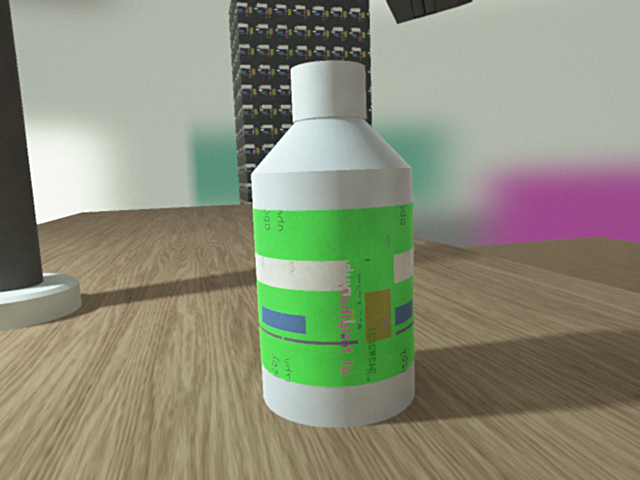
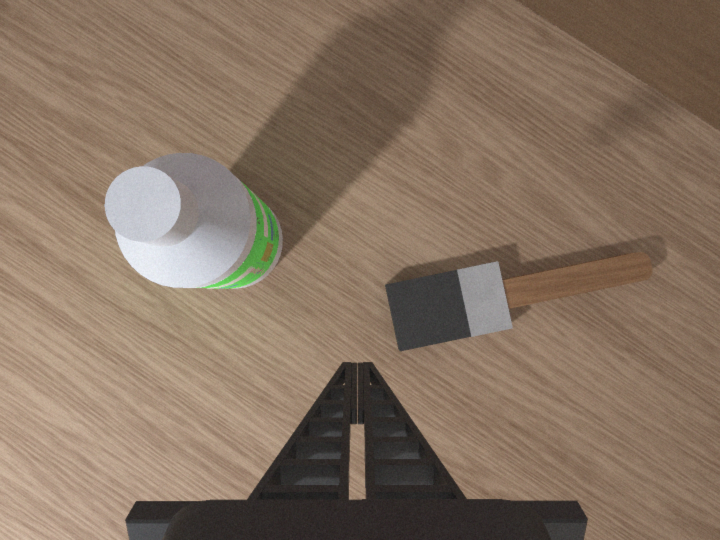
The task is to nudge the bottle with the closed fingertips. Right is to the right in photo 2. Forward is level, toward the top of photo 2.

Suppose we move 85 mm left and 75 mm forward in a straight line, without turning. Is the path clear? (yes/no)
no
